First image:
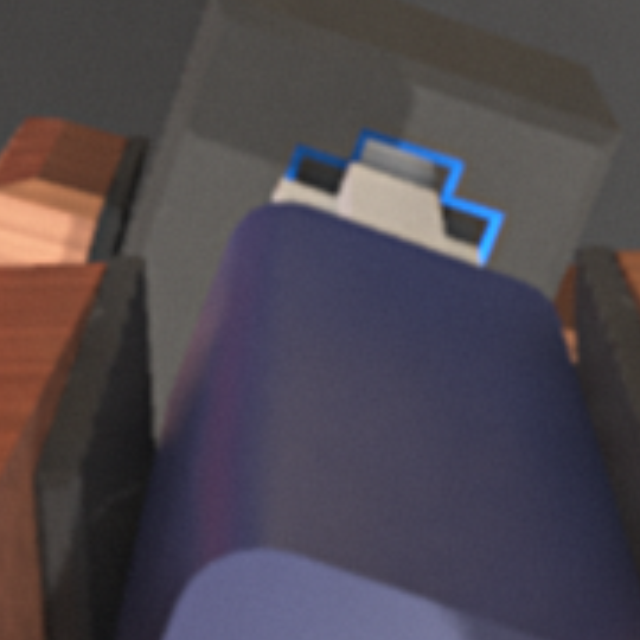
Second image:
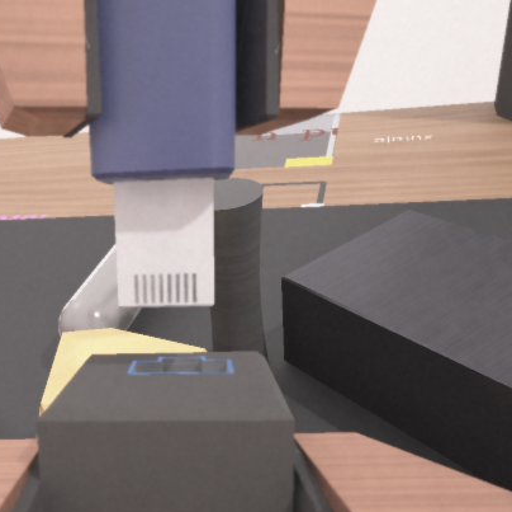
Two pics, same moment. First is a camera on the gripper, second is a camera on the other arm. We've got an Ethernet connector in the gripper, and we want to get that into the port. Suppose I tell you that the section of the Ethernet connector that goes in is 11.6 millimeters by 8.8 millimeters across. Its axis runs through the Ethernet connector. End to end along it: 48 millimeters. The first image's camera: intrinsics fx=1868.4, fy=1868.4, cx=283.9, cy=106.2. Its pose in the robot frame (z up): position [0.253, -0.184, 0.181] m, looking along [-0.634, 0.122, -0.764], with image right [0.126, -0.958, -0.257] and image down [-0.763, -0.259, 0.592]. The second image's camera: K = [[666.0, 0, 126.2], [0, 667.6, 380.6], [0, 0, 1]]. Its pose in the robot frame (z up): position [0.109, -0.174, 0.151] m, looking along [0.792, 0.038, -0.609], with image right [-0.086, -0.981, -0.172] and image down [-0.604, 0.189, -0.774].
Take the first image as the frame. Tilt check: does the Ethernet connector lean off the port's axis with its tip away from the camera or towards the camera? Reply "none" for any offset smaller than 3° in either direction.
none

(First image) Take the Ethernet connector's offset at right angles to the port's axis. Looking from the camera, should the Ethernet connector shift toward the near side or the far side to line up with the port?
Far side

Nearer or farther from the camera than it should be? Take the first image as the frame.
nearer

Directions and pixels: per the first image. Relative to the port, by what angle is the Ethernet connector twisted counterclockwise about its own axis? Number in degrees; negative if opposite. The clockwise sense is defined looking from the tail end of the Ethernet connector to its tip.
-1

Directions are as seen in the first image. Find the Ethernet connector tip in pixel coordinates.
(358, 265)

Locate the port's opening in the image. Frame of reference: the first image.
(377, 238)

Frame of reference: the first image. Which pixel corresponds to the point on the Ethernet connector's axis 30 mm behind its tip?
(365, 521)

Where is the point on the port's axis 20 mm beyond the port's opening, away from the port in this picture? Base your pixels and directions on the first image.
(384, 371)

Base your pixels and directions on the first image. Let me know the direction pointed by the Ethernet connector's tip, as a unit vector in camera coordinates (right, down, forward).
[0.03, -0.26, 0.97]

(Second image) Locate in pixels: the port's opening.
(180, 366)

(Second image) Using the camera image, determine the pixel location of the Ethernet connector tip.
(167, 303)

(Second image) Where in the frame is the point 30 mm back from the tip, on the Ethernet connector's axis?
(161, 44)

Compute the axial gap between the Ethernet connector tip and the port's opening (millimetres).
8.0 mm

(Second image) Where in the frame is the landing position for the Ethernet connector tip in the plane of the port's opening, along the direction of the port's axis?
(169, 365)

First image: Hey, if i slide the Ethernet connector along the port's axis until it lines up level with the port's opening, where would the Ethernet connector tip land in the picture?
(357, 219)
